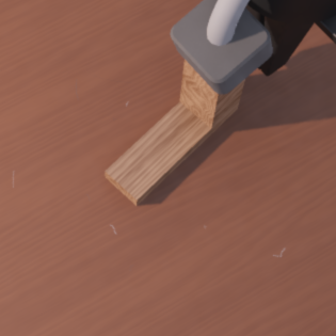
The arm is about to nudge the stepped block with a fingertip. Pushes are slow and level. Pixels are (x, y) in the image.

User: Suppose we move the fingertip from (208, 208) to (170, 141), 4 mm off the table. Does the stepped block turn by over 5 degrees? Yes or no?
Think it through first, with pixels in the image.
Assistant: In the image, it goes mostly up.
The center of mass is at (197, 103). Projected to the push's height, it's at (195, 118).
The push's line passes left of the center of mass.
Pushing up, left of the center of mass, turns it clockwise.
Answer: Yes
